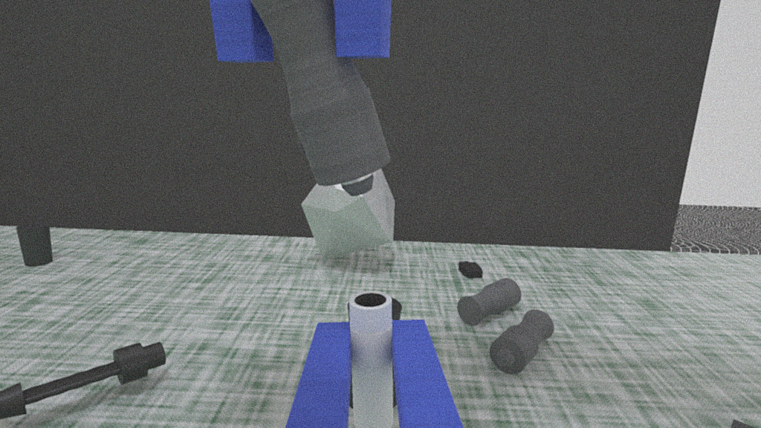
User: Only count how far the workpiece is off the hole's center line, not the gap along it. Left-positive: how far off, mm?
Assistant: 2 mm
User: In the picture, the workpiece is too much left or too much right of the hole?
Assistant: Too much left
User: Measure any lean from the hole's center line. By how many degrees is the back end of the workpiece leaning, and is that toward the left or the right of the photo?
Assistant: 17°, toward the left.
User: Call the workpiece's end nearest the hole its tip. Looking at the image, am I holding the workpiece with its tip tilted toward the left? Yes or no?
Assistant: No
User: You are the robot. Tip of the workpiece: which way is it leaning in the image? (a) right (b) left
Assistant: a
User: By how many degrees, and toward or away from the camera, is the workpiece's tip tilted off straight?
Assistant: 4 degrees, away from the camera.
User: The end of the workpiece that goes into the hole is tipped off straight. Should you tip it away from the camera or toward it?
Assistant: toward
